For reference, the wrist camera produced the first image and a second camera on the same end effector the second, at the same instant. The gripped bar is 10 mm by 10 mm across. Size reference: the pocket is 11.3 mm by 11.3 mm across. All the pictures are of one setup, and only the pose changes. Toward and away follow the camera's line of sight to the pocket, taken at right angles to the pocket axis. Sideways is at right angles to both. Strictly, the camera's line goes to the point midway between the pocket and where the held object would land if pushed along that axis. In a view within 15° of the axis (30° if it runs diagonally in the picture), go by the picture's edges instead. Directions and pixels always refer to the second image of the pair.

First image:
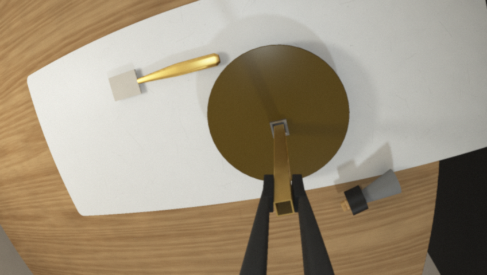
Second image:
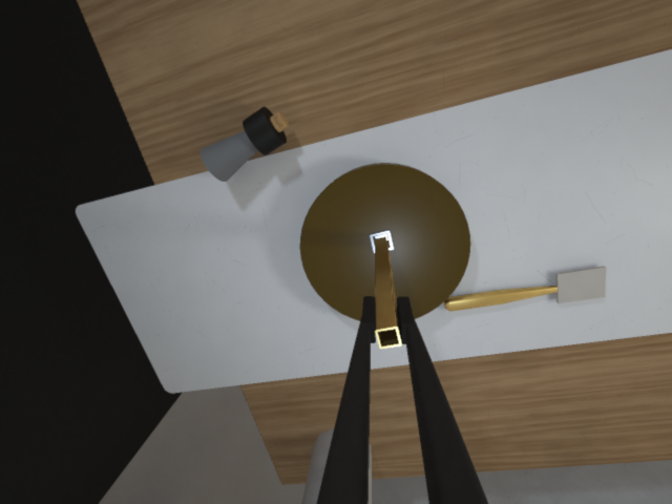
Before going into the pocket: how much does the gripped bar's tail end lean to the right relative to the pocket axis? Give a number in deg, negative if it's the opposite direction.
0
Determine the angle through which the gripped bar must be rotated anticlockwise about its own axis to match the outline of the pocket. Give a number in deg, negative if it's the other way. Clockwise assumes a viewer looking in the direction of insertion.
0
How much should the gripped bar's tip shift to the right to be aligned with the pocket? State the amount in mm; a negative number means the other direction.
0
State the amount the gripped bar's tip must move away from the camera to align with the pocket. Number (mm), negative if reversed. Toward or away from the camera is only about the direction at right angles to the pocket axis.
0
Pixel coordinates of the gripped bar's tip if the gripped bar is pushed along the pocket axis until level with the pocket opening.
(381, 242)
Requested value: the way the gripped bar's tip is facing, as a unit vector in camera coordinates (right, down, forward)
[0.11, -0.34, 0.94]

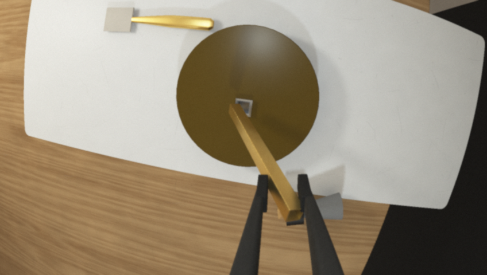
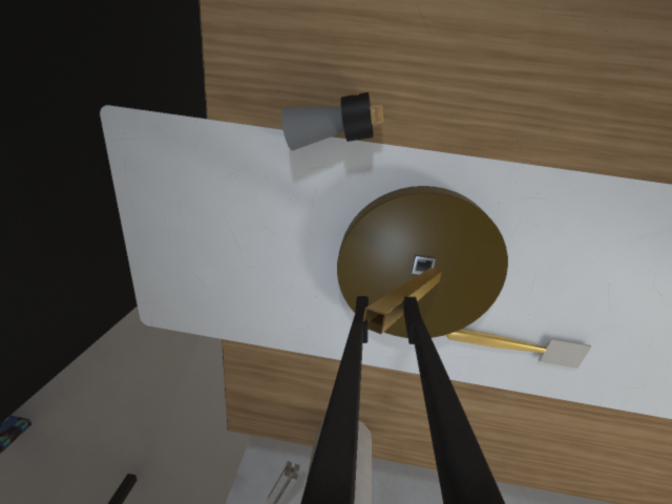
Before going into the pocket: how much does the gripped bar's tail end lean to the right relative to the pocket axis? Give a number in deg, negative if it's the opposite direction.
-14
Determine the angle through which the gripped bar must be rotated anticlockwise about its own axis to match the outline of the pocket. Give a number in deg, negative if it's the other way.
0
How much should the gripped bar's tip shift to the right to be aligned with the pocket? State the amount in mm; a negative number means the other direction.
-7
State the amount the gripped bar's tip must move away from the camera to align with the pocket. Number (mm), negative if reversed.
-3
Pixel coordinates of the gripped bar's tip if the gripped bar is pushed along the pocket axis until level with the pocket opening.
(432, 267)
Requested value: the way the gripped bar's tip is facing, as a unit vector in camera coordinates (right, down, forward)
[0.47, -0.09, 0.88]
